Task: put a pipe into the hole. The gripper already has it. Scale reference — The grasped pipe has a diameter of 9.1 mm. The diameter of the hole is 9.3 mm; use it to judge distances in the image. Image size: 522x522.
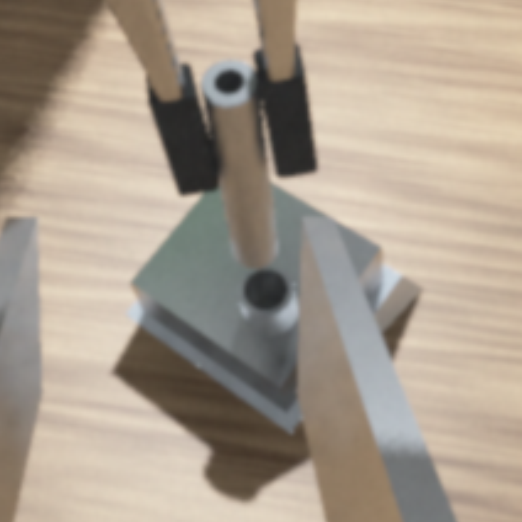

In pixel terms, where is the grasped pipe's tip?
[255, 247]

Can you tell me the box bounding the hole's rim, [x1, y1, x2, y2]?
[243, 269, 287, 310]

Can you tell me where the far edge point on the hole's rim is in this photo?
[260, 269]

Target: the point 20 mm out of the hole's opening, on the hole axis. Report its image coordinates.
[254, 245]

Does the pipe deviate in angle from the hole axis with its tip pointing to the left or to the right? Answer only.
Left

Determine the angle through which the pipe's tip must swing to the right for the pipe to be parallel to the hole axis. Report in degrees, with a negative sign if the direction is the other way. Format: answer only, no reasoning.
2

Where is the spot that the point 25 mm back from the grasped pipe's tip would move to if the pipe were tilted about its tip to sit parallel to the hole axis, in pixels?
[239, 182]

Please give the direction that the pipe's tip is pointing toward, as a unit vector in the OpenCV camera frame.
[0.13, 0.60, 0.79]

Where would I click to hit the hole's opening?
[265, 289]

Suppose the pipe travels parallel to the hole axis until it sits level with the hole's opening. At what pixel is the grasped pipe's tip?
[265, 289]
